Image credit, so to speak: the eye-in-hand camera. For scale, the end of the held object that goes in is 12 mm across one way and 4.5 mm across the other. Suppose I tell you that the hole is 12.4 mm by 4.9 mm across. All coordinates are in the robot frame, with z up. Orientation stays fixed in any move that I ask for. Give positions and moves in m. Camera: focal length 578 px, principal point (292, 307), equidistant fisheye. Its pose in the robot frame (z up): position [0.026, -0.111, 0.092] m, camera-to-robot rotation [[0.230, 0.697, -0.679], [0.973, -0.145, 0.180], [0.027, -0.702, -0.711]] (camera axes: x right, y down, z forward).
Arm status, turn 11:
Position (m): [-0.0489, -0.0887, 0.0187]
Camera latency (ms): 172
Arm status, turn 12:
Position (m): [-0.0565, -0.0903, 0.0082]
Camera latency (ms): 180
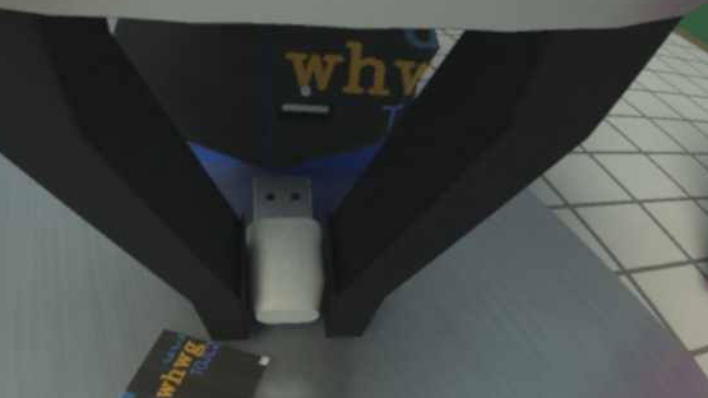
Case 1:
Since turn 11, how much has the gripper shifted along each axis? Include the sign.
[-0.0076, -0.0016, -0.0105]
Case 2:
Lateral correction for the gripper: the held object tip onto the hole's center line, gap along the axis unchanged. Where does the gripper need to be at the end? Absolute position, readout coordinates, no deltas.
[-0.0553, -0.0861, 0.0239]
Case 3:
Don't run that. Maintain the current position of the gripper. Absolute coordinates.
[-0.0565, -0.0903, 0.0082]
